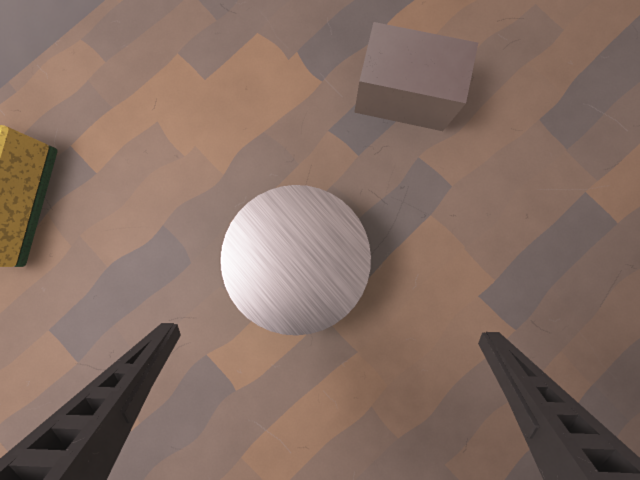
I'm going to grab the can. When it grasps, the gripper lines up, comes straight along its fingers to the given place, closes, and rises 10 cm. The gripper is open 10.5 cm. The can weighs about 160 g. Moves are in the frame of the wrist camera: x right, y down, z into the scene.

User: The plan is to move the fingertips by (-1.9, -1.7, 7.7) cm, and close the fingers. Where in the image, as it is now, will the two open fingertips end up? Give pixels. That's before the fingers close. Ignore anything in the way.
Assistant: (205, 264) and (380, 268)

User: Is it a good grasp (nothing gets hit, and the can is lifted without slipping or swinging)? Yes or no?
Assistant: Yes

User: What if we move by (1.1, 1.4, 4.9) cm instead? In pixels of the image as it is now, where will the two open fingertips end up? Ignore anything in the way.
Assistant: (244, 329) and (451, 334)

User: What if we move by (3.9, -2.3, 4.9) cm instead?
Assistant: (299, 257) and (506, 261)

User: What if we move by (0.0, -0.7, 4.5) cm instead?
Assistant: (220, 289) and (432, 294)

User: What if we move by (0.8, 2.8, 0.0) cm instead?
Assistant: (203, 406) and (504, 417)

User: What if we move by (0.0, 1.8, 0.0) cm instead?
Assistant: (179, 379) and (479, 388)

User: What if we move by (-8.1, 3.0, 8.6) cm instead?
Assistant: (113, 338) and (278, 342)

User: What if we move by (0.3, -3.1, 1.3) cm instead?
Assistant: (202, 242) and (469, 247)

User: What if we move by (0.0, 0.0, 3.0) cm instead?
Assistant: (209, 310) and (445, 316)
